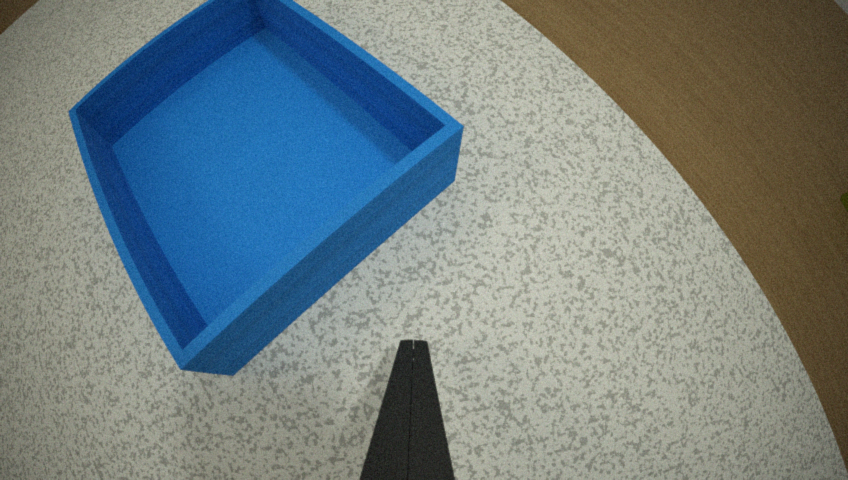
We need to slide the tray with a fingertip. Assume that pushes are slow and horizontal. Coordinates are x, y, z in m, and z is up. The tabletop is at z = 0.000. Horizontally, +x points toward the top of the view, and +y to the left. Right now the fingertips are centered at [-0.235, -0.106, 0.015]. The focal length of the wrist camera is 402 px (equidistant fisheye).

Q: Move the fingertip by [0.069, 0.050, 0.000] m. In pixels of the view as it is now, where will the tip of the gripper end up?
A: [282, 152]

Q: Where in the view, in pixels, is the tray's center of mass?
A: [234, 143]

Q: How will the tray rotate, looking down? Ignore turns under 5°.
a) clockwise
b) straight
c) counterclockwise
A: c
